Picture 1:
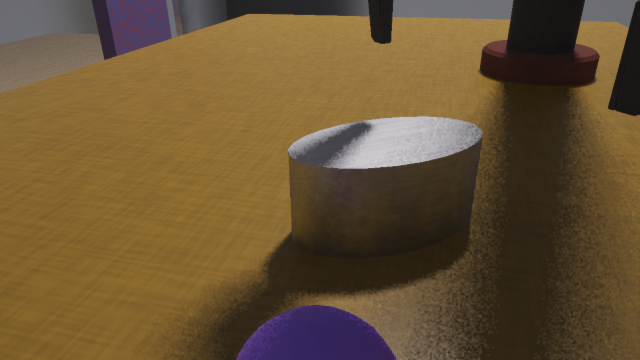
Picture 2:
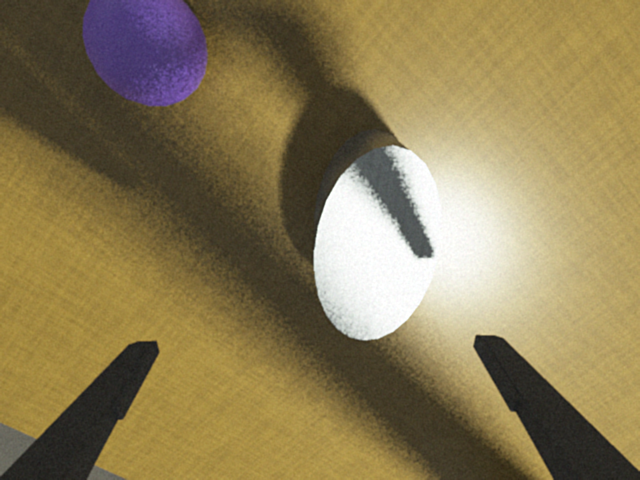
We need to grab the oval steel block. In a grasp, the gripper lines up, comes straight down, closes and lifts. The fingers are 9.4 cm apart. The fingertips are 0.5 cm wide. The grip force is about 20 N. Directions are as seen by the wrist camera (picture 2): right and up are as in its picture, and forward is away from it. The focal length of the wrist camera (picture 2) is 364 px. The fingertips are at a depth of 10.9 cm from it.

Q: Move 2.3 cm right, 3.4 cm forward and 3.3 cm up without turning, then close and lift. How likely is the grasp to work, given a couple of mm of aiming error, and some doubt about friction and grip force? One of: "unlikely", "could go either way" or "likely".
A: likely

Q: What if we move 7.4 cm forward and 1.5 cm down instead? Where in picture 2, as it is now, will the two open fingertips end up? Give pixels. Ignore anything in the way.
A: (224, 332) and (411, 328)

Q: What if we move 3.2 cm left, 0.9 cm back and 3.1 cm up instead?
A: (25, 242) and (370, 237)
